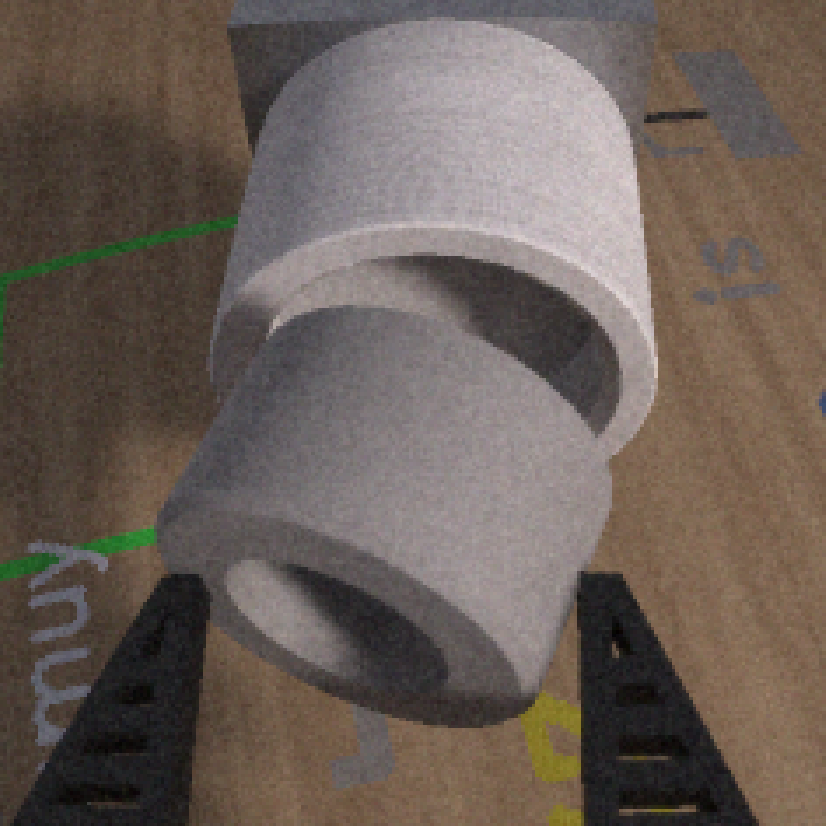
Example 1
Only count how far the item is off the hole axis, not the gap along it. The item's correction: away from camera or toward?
Away from the camera.
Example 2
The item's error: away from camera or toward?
Toward the camera.
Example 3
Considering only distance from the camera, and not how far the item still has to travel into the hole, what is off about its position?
It is too close to the camera
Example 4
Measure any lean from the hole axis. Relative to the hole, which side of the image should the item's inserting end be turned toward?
Left
